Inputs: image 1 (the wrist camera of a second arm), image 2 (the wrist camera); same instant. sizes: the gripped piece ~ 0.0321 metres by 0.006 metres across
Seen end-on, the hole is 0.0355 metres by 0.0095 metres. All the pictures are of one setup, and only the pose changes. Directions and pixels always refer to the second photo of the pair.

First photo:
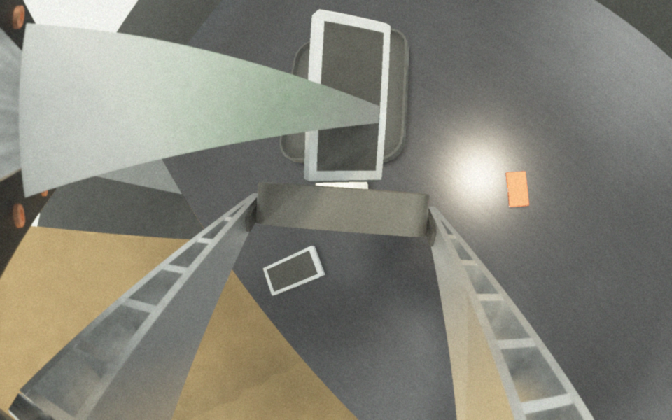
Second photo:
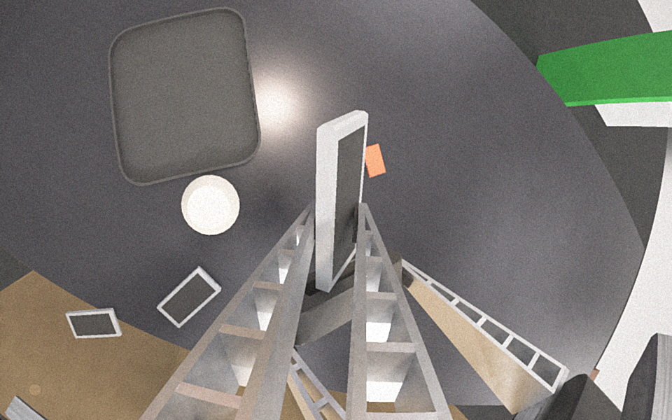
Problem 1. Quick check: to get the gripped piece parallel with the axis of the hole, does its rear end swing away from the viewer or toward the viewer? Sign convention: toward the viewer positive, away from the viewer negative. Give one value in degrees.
-9.9
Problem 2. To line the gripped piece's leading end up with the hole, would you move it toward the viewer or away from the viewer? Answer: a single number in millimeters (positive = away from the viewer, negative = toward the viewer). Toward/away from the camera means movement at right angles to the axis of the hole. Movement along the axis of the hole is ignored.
-1
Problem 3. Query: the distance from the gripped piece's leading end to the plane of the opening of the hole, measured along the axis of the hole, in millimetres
2

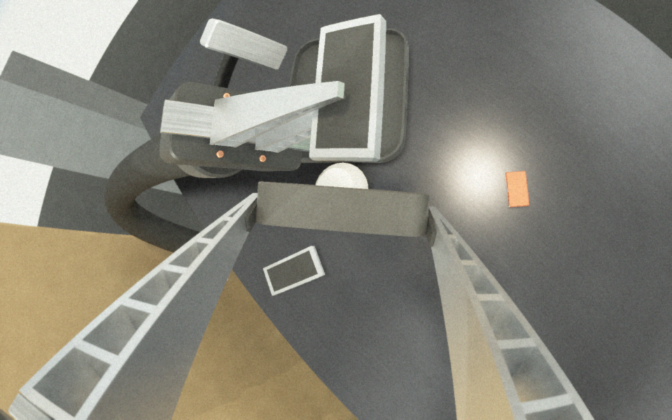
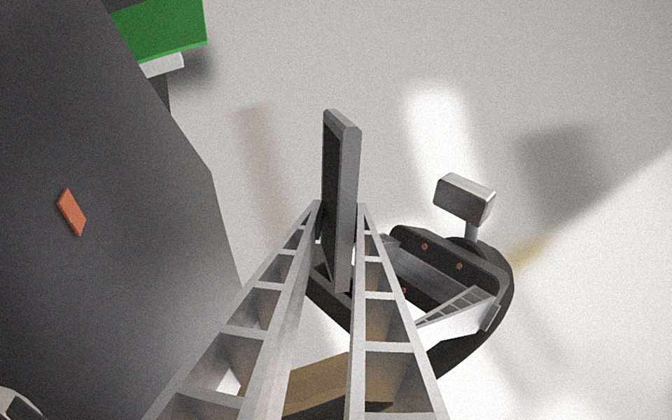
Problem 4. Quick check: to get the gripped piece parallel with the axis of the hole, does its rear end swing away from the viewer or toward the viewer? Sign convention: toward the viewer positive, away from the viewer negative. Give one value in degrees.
0.0
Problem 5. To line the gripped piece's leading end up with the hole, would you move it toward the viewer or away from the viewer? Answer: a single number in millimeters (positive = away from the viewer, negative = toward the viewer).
5
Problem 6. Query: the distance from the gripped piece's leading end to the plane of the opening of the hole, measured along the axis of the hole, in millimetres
12

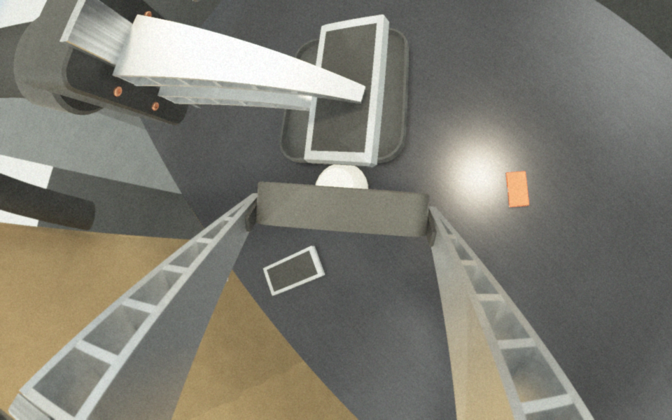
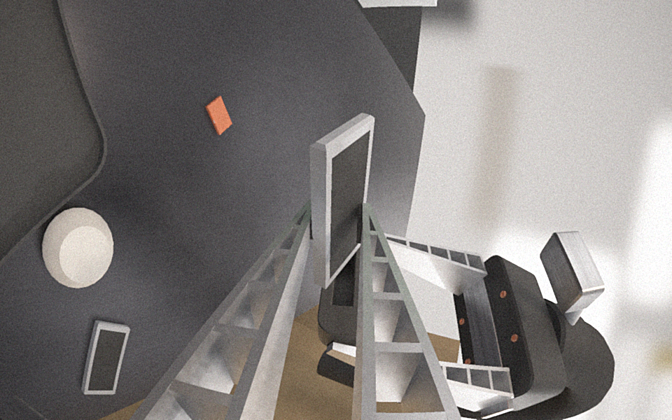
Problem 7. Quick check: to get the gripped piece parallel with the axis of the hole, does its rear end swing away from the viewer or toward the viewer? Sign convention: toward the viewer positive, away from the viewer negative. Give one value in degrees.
2.1
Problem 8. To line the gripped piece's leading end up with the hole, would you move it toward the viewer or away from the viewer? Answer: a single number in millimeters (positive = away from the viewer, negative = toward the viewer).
2
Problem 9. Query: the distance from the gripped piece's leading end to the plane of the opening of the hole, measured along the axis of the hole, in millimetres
9

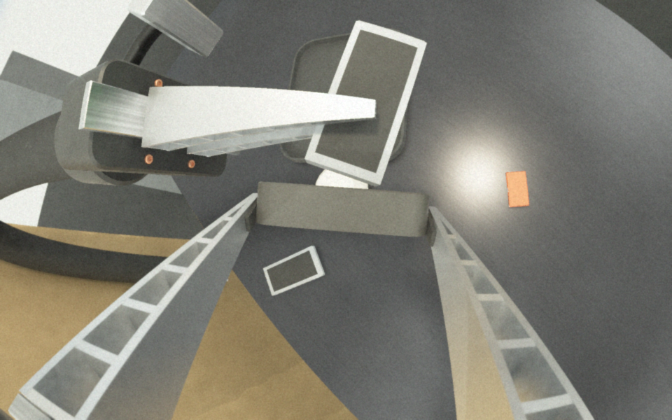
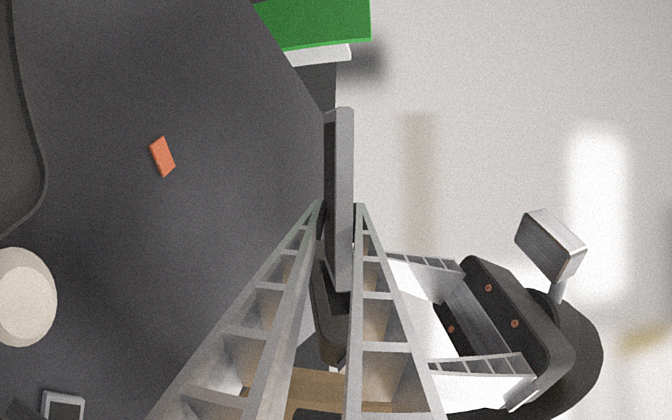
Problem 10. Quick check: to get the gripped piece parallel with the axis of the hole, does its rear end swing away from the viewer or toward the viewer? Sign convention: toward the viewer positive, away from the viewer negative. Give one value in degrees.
14.8
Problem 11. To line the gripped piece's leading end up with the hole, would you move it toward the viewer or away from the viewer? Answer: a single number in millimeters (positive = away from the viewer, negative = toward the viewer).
0
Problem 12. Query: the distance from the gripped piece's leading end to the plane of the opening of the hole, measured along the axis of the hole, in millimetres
5
